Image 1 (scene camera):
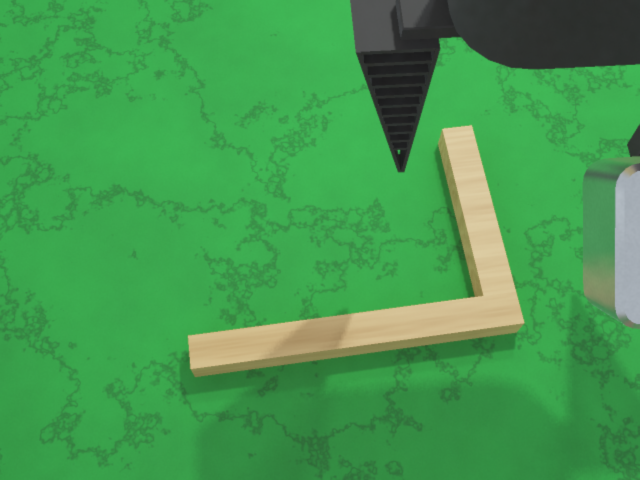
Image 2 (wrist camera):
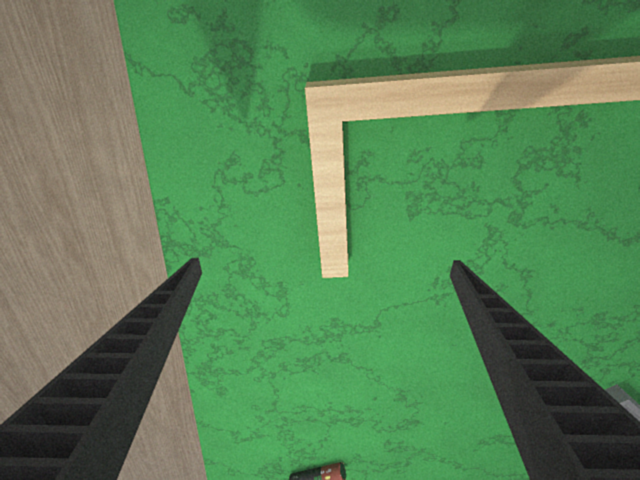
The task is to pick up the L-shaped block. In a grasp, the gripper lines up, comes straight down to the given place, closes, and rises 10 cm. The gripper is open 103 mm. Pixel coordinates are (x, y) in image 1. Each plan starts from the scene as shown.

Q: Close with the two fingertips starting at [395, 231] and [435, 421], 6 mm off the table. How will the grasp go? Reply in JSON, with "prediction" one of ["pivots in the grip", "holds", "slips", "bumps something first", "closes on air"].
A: {"prediction": "holds"}

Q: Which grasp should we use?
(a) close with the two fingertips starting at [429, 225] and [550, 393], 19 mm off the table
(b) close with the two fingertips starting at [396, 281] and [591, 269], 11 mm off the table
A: (b)

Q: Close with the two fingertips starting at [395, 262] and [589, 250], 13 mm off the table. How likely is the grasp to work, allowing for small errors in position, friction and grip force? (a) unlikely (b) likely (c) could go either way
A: c

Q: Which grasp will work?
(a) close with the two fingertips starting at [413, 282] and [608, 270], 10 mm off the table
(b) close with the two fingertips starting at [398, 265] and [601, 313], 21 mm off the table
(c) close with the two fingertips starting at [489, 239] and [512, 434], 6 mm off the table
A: (a)

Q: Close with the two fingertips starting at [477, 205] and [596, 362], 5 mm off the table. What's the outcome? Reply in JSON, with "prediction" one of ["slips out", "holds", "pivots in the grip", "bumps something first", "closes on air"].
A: {"prediction": "bumps something first"}

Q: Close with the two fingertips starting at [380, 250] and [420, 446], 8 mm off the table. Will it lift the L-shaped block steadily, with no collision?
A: Yes

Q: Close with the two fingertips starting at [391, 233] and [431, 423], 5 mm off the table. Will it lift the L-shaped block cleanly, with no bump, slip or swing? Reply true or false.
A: true

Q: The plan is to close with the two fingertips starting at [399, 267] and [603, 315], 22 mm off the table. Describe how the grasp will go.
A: The fingers miss it, and close on air.
